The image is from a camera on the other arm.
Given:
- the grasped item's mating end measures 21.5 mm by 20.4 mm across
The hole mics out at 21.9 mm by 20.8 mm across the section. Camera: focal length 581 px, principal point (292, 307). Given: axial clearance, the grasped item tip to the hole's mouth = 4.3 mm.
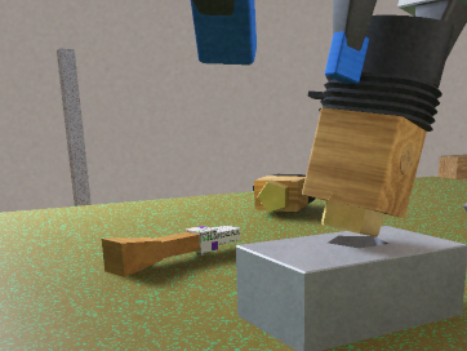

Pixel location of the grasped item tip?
(346, 230)
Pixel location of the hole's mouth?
(357, 241)
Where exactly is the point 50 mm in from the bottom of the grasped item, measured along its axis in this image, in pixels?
(382, 84)
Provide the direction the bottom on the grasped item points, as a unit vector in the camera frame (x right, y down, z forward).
[-0.22, 0.96, 0.17]
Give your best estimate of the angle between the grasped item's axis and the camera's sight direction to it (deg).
88.9°
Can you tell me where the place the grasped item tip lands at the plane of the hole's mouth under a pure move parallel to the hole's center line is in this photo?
(346, 242)
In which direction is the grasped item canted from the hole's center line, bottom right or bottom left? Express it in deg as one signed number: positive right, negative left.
-11.9
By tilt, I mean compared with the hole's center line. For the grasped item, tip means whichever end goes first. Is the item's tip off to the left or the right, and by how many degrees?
The left, 11.9°
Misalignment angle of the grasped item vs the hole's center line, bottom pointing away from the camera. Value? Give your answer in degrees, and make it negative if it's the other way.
-10.0
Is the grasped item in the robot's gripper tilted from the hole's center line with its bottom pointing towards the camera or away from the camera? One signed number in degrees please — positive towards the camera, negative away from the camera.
10.0
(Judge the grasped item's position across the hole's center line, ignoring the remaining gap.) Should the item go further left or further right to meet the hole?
right
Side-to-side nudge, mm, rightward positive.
4 mm
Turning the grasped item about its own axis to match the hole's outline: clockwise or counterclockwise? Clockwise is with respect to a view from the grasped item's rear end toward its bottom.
clockwise
